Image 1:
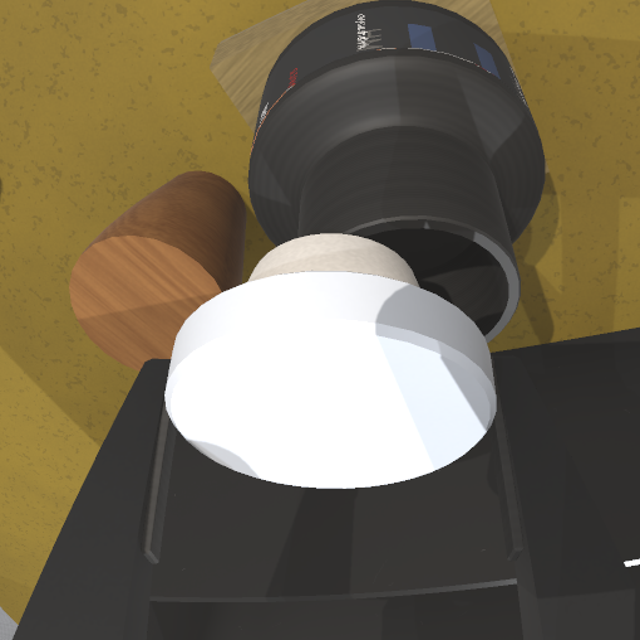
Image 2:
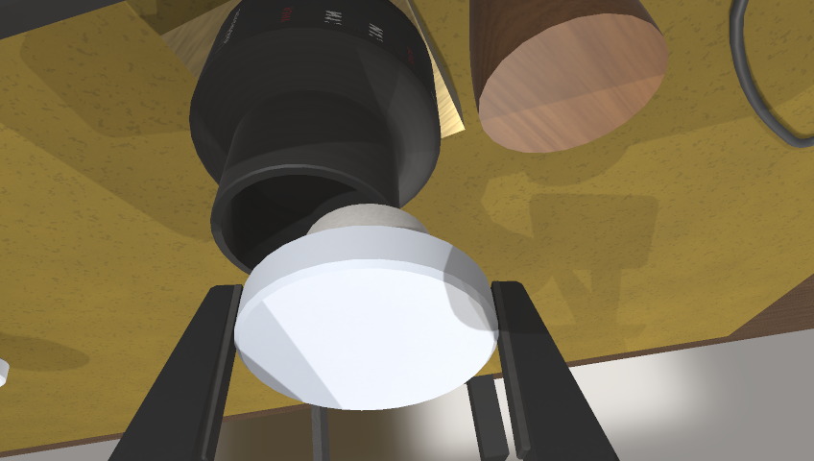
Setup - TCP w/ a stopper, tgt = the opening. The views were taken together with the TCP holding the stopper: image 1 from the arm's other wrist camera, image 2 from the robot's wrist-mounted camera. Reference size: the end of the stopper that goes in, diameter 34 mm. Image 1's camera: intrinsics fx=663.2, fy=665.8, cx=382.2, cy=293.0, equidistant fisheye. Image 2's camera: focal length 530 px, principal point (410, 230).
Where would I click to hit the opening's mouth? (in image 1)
(408, 303)
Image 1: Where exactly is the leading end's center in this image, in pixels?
(333, 292)
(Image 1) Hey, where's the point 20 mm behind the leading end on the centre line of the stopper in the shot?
(330, 398)
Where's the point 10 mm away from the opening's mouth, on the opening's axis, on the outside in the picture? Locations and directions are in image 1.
(412, 350)
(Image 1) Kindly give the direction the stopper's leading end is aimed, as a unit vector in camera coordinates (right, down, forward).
[-0.02, -0.77, 0.64]
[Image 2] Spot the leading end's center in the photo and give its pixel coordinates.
(368, 251)
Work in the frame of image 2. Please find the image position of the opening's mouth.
(307, 237)
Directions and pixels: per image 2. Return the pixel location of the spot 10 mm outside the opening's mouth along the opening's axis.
(302, 275)
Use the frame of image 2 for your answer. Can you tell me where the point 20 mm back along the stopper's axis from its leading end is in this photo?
(368, 329)
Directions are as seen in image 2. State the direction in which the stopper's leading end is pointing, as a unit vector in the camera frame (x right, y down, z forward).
[-0.06, -0.71, 0.71]
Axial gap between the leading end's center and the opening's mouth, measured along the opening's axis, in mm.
1 mm
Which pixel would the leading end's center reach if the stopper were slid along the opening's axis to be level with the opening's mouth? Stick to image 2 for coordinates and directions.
(368, 248)
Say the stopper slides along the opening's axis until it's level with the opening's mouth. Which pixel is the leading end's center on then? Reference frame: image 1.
(333, 289)
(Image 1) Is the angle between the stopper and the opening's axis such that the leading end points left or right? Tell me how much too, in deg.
right, 1°
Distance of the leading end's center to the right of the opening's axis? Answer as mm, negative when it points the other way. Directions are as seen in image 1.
-12
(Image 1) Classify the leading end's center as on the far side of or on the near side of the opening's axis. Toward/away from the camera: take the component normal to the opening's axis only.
near side
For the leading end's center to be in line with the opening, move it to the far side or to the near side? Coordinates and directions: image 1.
far side
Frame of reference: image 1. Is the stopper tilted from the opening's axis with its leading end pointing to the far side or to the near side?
near side
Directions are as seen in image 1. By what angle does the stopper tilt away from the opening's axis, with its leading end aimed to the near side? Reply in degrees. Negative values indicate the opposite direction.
+2
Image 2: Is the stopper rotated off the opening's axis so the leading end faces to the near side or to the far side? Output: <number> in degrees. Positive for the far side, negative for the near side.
+3
